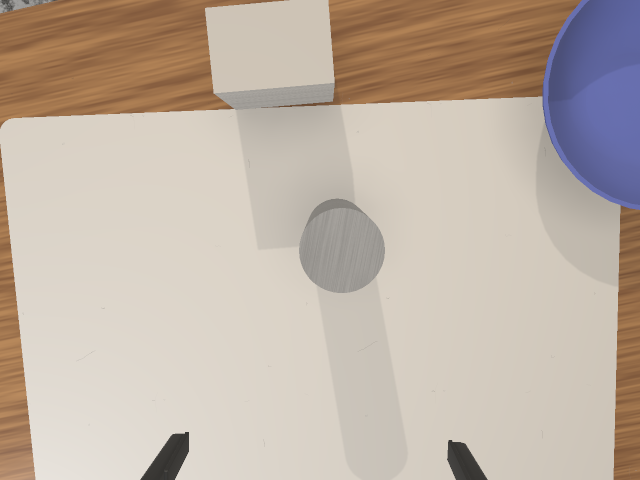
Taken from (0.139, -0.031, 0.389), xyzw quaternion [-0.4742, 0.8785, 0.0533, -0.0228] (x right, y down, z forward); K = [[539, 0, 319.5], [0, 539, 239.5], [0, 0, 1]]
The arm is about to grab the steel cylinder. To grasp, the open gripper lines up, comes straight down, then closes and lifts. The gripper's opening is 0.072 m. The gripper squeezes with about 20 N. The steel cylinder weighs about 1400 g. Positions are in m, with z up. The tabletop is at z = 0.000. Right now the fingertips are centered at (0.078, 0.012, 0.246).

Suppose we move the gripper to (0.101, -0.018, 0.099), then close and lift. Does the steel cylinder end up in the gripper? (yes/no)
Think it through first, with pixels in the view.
Open fingertips: (277, 247) and (410, 251)
Their height above the table: 0.099 m
Way in: clear.
The fingers overlap it by 0.020 m from their tips.
Width at the pads: 0.043 m
Once gripped, the pads press on it head-on.
Weight: about 1400 g
Center of mass: (339, 237), 0.002 m horizontally from the middle of where it's gripped
The pads can hold that.
Answer: yes

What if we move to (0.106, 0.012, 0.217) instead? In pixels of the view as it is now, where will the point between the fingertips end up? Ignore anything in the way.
(273, 335)

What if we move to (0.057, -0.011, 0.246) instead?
(429, 464)
